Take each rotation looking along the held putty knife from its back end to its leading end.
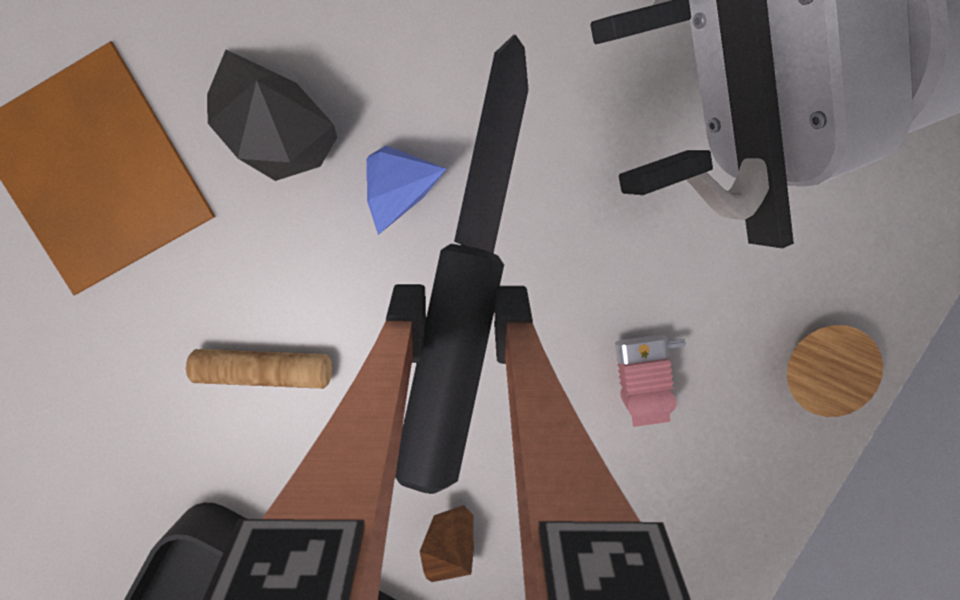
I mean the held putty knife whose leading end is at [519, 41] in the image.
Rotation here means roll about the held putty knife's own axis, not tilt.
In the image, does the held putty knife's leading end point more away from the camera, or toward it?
away

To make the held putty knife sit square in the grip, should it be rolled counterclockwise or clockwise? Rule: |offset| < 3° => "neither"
clockwise
